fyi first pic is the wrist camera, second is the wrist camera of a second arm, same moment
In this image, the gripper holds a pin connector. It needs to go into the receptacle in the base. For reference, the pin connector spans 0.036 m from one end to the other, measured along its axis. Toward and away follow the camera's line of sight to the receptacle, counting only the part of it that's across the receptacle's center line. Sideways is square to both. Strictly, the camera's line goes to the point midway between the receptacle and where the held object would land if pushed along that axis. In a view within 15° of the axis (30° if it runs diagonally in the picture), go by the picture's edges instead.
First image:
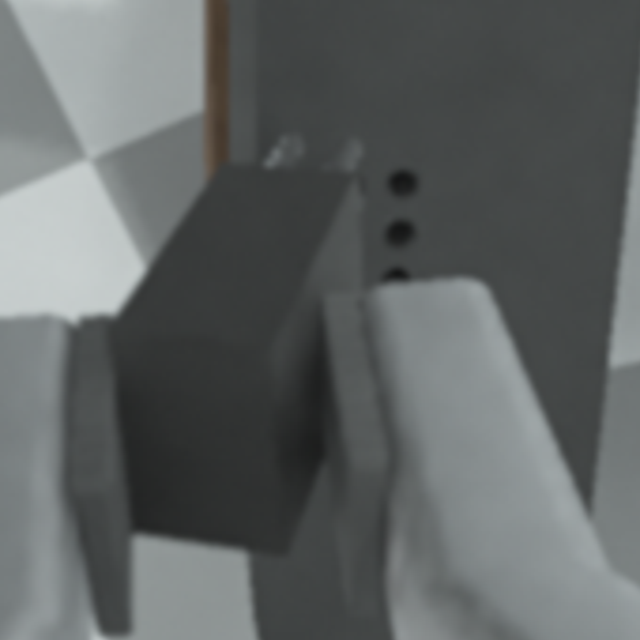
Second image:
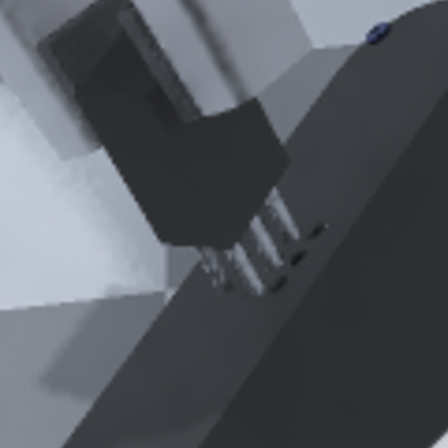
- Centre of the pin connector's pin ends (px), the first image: (323,198)
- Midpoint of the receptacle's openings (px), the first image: (372,235)
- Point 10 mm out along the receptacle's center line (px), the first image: (391,289)
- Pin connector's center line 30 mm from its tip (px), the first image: (224,391)
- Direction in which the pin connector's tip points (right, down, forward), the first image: [0.29, -0.36, 0.89]
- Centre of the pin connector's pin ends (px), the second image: (259,262)
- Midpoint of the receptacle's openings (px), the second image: (285,260)
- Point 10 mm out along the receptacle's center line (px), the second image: (237,208)
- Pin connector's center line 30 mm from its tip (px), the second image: (164,92)
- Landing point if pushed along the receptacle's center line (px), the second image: (285,289)
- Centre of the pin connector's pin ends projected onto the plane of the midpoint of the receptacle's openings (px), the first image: (316,172)
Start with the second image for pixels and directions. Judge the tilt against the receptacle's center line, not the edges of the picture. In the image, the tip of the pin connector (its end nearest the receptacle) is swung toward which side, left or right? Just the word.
left
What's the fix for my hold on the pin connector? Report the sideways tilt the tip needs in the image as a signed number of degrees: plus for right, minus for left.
11°
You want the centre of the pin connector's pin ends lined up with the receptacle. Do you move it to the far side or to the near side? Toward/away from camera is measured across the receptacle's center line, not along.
Far side
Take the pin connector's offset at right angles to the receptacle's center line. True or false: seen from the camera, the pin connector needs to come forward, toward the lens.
False
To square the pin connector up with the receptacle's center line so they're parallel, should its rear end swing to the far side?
Yes
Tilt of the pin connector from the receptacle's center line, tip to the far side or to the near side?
Far side
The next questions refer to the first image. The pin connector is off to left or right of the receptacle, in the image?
Left
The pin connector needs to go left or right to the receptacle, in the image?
Right
